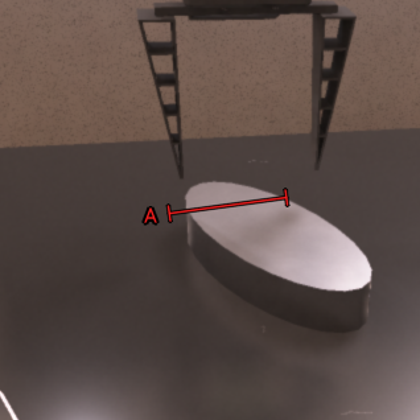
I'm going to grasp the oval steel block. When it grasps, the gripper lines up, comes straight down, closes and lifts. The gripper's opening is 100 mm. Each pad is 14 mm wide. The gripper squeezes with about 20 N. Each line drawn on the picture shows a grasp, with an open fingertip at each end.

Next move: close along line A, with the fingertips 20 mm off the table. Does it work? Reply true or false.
false
